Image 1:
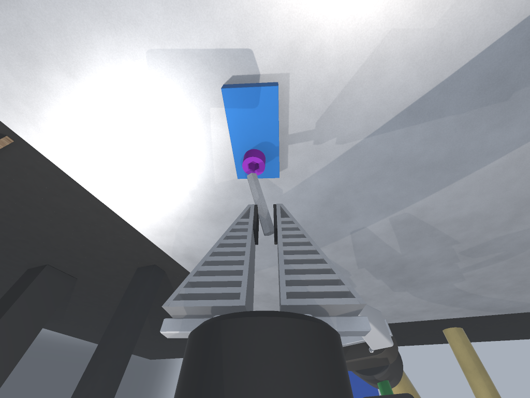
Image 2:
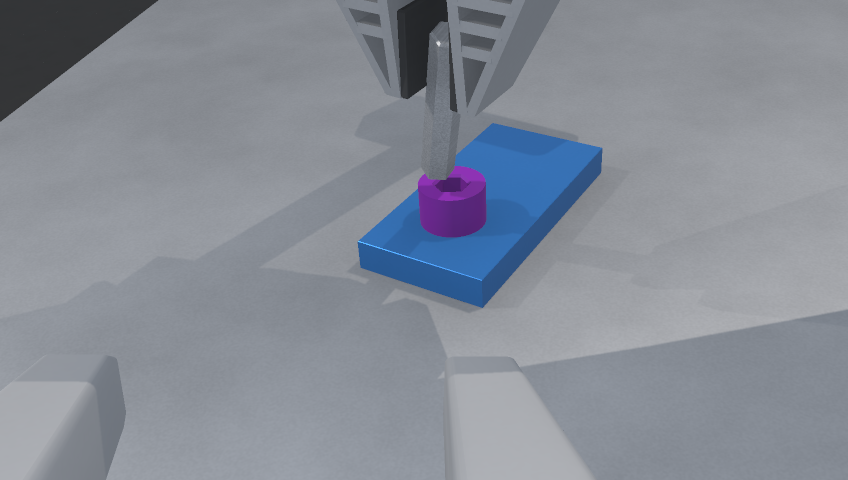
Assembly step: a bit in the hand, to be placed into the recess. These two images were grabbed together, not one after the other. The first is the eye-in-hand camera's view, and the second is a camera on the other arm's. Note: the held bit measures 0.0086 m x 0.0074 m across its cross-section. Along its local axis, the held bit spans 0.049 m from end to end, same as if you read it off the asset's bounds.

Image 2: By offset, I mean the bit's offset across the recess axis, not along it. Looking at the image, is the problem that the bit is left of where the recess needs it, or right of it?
It's left of it.

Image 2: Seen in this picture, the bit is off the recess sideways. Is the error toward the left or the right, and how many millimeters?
Toward the left, 3 mm

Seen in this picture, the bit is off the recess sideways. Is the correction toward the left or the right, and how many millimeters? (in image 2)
Toward the right, 3 mm

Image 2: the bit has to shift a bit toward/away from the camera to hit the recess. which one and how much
away, 3 mm

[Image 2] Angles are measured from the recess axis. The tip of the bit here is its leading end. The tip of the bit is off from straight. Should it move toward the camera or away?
toward

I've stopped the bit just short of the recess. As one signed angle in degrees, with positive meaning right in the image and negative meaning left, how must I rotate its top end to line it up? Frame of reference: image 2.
-5°

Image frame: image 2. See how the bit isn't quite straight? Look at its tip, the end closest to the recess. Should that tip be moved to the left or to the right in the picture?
Right
